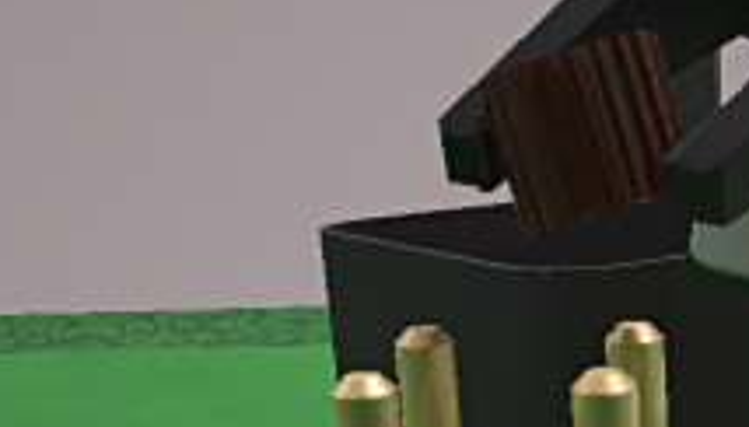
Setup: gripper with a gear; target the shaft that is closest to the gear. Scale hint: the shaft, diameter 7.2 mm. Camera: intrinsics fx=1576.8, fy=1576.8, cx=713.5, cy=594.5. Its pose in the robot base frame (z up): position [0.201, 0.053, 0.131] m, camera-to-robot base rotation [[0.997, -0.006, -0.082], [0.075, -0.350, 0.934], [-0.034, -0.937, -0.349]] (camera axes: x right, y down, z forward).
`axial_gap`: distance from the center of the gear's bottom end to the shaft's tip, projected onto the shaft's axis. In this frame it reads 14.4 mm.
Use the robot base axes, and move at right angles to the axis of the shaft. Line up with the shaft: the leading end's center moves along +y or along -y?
+y
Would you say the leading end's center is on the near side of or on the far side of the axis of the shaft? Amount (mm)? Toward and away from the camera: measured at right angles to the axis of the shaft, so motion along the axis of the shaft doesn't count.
Unclear from this view: probably between 12.0 mm to the near side and 1.0 mm to the near side. A closer look or another angle would help.
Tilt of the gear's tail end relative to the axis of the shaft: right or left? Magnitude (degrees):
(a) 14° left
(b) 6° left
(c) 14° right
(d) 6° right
a
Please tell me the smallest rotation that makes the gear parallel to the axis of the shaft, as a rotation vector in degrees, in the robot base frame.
[5, 15, 0]
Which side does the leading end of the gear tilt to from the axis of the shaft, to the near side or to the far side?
Near side
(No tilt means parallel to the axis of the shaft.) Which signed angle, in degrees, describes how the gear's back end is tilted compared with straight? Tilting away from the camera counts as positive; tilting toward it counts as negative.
+7°
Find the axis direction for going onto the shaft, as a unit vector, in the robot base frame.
[0.00, 0.00, -1.00]
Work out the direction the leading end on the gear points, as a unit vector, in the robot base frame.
[0.26, -0.09, -0.96]
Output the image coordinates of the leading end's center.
(612, 210)
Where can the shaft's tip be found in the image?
(633, 324)
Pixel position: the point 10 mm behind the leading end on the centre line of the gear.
(587, 127)
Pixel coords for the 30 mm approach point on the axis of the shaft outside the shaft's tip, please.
(620, 72)
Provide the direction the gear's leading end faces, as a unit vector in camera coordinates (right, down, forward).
[0.29, 0.93, 0.23]
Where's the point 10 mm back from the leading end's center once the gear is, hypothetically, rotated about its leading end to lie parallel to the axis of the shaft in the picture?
(608, 123)
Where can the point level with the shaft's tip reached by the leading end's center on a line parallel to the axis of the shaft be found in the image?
(619, 330)
